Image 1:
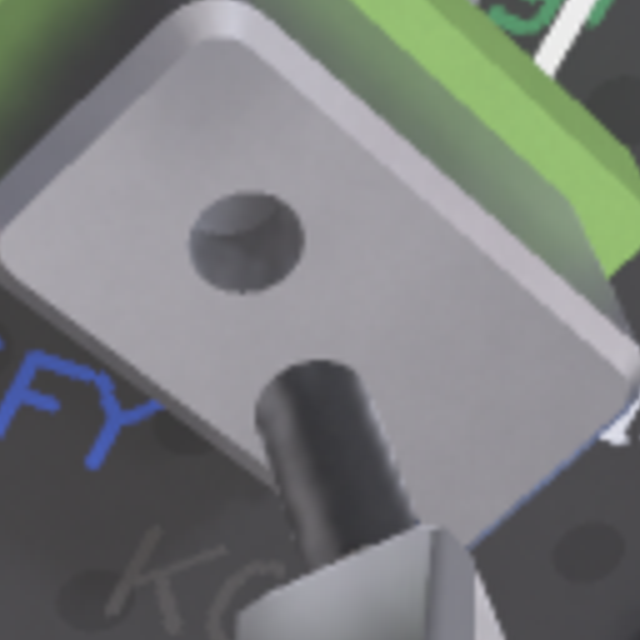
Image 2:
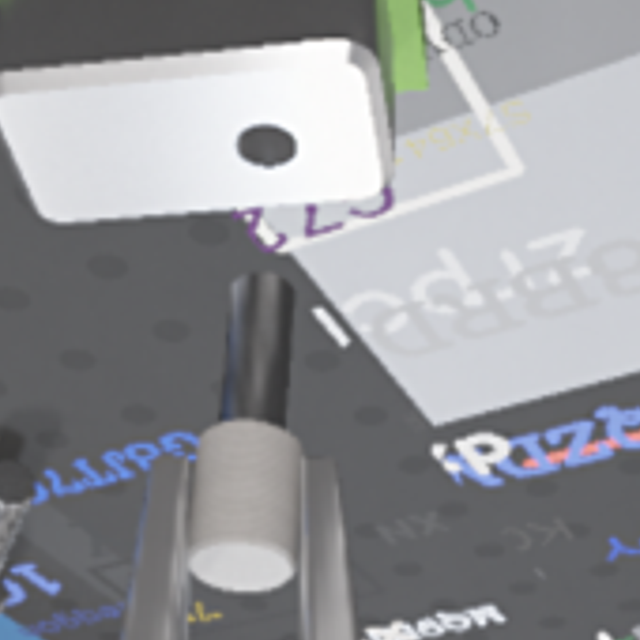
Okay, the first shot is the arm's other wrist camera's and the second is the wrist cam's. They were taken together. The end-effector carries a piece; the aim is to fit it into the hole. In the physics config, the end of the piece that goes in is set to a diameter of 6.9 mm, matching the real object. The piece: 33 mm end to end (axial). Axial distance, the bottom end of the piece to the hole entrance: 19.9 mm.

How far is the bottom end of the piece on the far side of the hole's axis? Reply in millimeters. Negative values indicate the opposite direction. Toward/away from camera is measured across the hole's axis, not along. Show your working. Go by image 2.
Image 2: leading end at (263, 292), hole at (267, 146)
Image 1: leading end at (313, 409), hole at (246, 243)
Let g be the gap along the axis, d the offset away from image 2's camera, and s the offset to the right in image 2
s ≈ 0.2 mm
In image 2 it looks 15.2 mm out along the axis: 0.73 g + 0.68 d = 15.2
In image 1 it looks 0.8 mm across the axis (right is positive): 0.95 d - 0.31 s = 0.8
Solving: g = 20.0 mm, d = 0.9 mm
Answer: 0.9
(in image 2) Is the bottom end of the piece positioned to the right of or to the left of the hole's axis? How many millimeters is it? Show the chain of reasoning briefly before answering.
Leading end at (263, 292), hole at (267, 146)
Gap along the axis ≈ 19.9 mm
Pushed straight in, it lands at (268, 151)
Its miss has a component of 1.5 px to the right
Scale that way ≈ 8.92 px/mm
Offset = 1.5 / 8.92 = 0.2 mm
Answer: 0.2 mm right
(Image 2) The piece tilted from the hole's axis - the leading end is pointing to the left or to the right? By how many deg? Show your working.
Leading end at (263, 292)
30 mm back along its center line: (242, 538)
If it were straight, that would be at (254, 537)
The difference has a component of 11.1 px to the left
At about 10.22 px/mm, that's 11.1 / 10.22 = 1.1 mm
Its back end leans asin(1.1 / 30) = 2° that way, so its leading end points to the right
Answer: 2 degrees right
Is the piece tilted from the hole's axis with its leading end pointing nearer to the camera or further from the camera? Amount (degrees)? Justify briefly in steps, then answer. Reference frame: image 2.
If it were straight, the piece would be seen about 52° from end-on
It's seen about 53° from end-on
Its back end leans 53 - 52 = 1° further from the camera, so its leading end points nearer to the camera
Answer: 1 degree nearer
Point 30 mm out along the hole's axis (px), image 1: (333, 520)
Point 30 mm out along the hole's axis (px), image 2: (258, 365)
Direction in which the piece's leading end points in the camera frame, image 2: [0.03, -0.88, 0.47]
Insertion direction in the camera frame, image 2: [0.00, -0.88, 0.48]
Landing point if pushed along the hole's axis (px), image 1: (256, 234)
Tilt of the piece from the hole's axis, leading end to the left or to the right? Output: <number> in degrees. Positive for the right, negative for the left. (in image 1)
-1
